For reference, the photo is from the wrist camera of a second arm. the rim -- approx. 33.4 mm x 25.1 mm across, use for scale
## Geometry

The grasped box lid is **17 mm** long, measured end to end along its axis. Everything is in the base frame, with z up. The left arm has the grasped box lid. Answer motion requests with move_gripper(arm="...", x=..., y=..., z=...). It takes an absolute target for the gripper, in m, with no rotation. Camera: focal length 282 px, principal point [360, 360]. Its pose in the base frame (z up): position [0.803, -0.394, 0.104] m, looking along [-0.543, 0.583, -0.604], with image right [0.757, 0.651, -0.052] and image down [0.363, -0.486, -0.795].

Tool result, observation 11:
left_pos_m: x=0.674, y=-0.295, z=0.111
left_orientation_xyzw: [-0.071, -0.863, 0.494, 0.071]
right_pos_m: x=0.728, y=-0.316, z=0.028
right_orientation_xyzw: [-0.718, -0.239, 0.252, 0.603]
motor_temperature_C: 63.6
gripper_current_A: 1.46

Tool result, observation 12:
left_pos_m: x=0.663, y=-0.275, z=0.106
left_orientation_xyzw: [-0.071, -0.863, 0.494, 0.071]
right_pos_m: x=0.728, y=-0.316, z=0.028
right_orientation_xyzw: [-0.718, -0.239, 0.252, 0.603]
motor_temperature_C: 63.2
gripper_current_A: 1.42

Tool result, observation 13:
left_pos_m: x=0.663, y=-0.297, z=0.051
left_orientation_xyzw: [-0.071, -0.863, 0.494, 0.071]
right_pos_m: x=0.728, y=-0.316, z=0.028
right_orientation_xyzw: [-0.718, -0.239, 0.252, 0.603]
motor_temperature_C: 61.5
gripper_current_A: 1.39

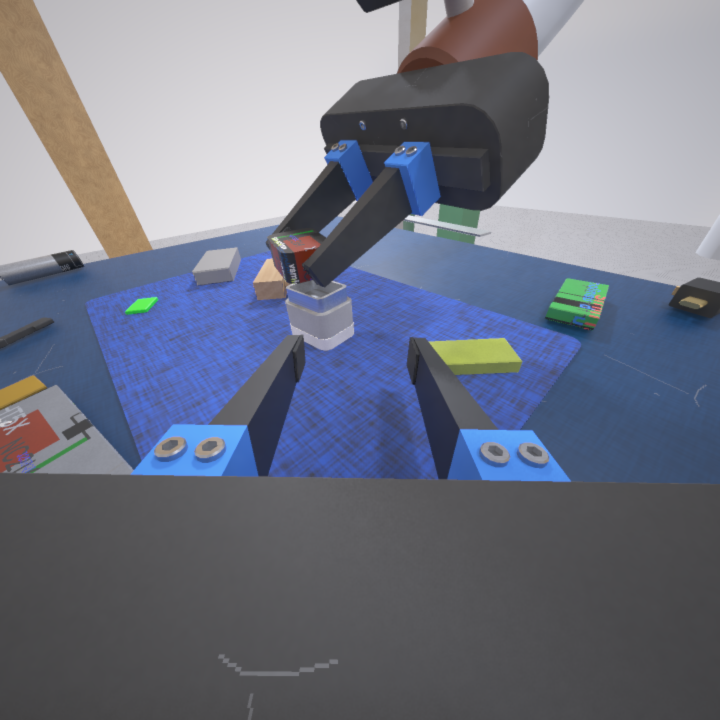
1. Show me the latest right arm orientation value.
[-0.718, -0.239, 0.252, 0.603]
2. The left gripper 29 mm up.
move_gripper(arm="left", x=0.663, y=-0.297, z=0.080)
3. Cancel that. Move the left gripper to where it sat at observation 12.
move_gripper(arm="left", x=0.663, y=-0.275, z=0.106)
